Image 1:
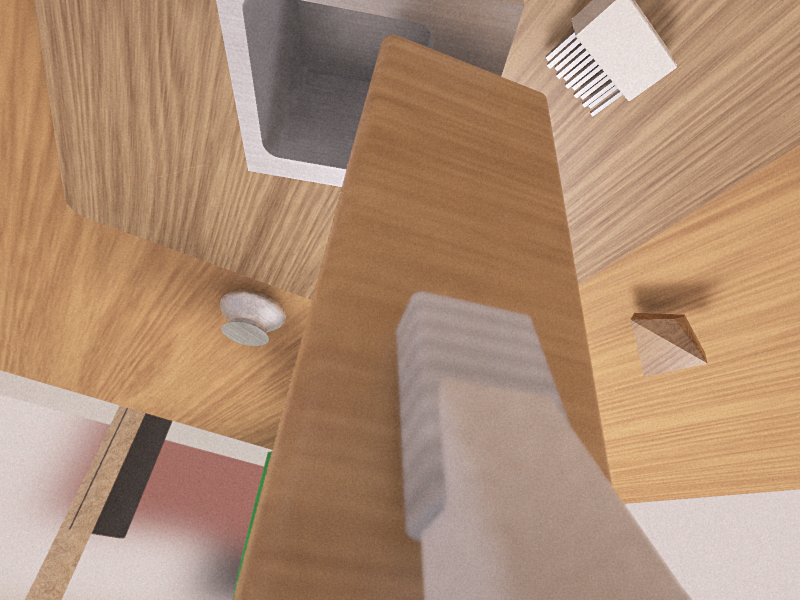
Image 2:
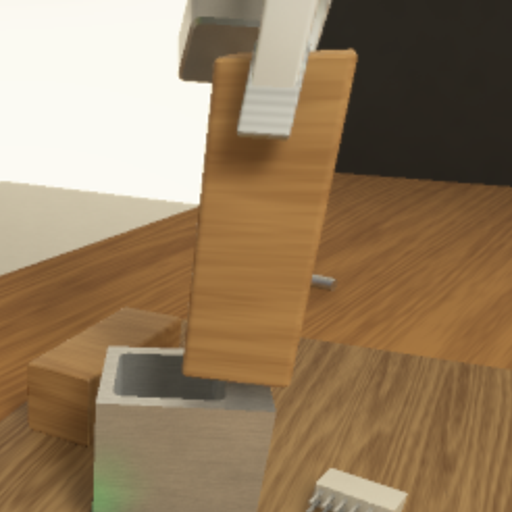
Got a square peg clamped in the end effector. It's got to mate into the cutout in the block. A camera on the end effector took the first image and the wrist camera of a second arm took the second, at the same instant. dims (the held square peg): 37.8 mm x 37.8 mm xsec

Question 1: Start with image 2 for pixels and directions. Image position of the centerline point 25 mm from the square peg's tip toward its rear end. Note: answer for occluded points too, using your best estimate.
(249, 297)
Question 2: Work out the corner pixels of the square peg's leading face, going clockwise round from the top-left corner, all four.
(198, 340), (292, 349), (286, 388), (182, 376)
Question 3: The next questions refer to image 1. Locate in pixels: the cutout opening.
(337, 100)
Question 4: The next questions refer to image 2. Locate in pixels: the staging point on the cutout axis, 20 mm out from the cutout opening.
(173, 325)
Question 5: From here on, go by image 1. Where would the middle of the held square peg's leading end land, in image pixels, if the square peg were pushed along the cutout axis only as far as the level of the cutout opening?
(439, 121)
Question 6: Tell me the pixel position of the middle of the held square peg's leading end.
(437, 137)
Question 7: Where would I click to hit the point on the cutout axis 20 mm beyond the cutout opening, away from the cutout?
(321, 150)
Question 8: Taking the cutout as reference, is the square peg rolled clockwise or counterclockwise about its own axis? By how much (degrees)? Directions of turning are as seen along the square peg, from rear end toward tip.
10° clockwise
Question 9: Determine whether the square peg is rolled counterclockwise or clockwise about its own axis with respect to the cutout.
clockwise
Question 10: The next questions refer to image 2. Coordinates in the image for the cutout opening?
(169, 375)
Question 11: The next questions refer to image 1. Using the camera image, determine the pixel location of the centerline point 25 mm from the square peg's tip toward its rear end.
(431, 208)
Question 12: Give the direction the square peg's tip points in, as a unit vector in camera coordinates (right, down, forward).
[0.10, -0.81, 0.57]
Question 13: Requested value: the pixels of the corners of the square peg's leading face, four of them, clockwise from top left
(388, 34), (546, 96), (472, 210), (349, 170)
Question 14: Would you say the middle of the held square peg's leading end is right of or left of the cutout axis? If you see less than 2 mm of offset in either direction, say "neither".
right
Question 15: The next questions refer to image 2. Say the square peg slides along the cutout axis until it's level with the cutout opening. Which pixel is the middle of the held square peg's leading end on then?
(236, 378)
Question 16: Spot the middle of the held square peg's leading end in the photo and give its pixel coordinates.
(239, 362)
